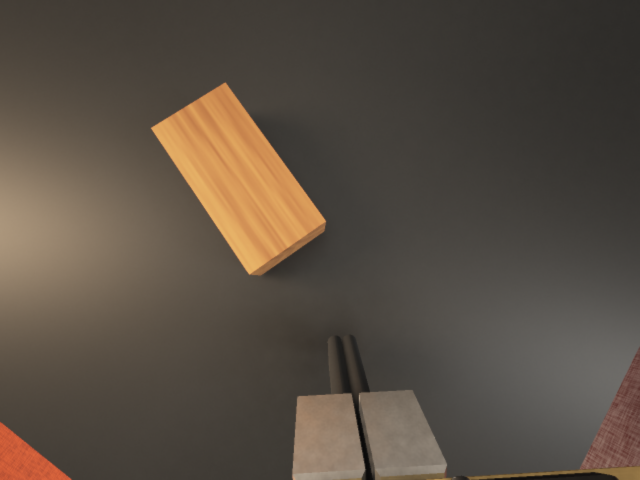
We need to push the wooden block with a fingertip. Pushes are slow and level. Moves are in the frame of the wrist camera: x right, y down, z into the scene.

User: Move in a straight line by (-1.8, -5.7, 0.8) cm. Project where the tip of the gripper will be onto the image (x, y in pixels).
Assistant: (303, 224)

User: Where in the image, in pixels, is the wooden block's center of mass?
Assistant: (243, 183)

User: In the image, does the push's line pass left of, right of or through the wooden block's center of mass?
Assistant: Right of it

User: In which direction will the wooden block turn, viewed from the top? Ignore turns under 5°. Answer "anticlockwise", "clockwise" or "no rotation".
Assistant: anticlockwise

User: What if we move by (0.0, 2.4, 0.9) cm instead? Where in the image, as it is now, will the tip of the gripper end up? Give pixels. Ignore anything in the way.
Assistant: (340, 391)
